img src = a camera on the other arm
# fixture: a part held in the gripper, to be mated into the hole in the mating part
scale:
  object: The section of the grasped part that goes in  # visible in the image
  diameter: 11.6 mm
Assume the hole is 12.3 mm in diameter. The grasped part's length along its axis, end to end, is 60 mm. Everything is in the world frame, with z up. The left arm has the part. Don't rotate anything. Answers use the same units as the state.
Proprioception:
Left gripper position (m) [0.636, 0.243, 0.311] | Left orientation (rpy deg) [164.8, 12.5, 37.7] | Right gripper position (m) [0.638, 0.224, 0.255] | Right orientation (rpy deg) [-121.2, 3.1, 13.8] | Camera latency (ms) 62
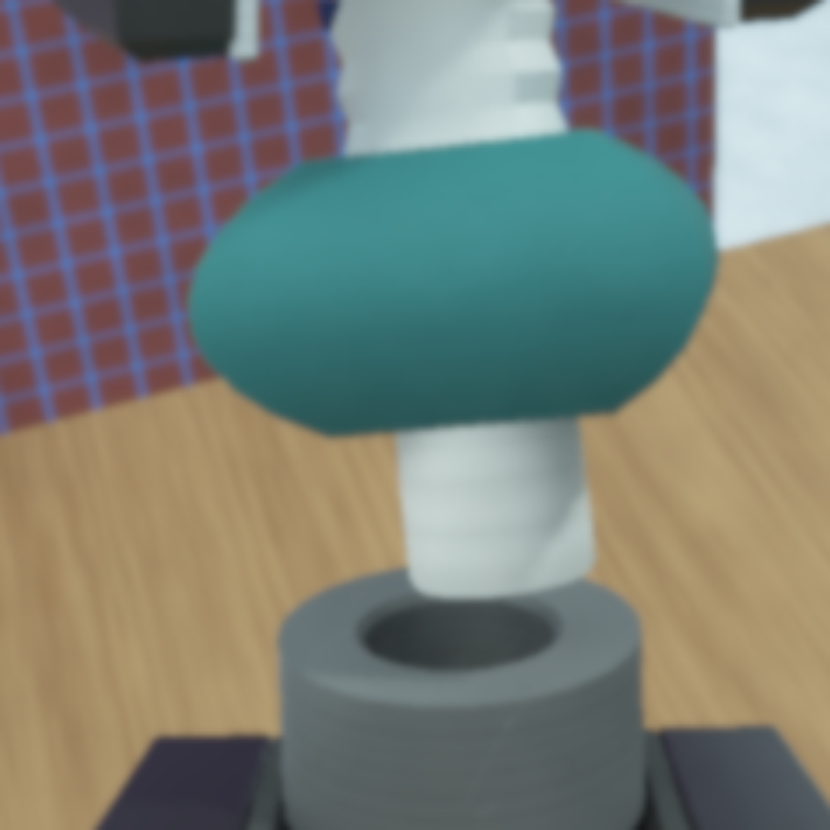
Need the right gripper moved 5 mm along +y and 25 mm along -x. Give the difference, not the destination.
[-0.025, 0.005, 0.000]

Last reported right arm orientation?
[-121.2, 3.1, 13.8]
